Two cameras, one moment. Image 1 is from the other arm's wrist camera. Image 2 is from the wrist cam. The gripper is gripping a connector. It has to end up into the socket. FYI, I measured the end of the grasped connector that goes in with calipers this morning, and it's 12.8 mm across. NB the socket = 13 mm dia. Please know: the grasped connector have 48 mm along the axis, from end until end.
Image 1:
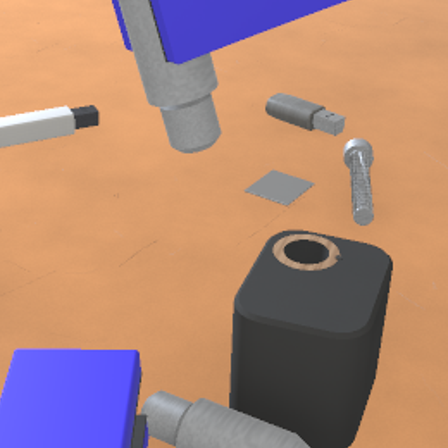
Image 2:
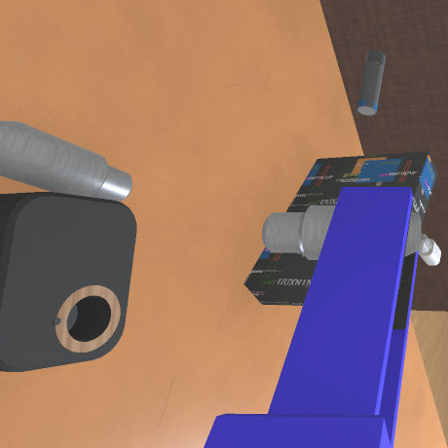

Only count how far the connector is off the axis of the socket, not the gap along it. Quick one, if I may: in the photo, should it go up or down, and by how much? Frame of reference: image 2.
Down, 26.2 mm
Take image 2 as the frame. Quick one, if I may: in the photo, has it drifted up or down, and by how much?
Up, 26.2 mm
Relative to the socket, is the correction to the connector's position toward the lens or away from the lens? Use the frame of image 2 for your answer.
Toward the lens
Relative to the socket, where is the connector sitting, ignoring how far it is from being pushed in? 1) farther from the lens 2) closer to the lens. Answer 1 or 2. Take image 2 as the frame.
1
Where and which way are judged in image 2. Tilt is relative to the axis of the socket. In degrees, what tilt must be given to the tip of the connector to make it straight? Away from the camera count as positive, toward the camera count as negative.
+16°
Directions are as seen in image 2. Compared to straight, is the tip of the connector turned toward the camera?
Yes
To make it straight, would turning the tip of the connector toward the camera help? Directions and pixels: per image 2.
No
